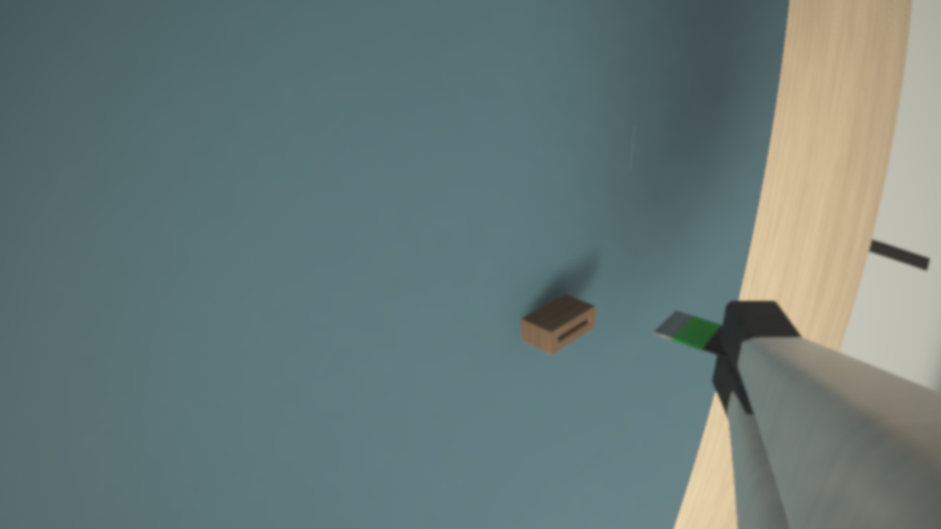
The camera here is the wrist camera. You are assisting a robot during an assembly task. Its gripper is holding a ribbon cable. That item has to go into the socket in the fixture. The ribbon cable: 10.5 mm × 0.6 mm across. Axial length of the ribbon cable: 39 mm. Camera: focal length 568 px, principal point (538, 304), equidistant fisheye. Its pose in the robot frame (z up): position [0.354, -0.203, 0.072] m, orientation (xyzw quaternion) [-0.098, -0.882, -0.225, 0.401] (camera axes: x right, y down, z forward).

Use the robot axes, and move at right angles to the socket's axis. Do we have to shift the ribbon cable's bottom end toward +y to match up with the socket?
yes

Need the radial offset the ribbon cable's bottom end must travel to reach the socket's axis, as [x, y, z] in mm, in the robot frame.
[1.8, 9.2, 0.0]

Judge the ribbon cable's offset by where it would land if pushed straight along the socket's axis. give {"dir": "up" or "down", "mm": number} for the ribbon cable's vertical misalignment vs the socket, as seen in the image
{"dir": "up", "mm": 8.6}

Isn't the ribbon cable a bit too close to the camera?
Yes

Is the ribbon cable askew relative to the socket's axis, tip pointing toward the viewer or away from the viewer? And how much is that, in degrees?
toward, 4°

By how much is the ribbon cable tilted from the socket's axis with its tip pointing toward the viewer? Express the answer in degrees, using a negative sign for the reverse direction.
4

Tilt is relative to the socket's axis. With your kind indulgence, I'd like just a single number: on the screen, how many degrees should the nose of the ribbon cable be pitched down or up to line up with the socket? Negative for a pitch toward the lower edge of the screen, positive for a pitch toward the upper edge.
+3°

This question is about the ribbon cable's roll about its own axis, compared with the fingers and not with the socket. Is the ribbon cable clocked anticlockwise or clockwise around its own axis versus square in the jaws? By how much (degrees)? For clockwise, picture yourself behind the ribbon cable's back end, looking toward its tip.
0°

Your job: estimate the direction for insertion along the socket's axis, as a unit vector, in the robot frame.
[0.00, 0.00, -1.00]

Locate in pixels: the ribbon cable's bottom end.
(664, 321)

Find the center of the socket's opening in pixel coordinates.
(574, 329)

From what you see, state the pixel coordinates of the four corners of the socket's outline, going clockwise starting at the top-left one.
(558, 337), (589, 318), (589, 322), (558, 341)

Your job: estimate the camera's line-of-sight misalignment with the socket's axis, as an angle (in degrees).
59°

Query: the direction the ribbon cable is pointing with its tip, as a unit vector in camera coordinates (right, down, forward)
[-0.80, -0.28, 0.53]

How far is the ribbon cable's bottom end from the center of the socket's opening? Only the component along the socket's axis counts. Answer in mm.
20.5 mm

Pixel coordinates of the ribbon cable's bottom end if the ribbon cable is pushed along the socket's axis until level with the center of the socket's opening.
(581, 289)
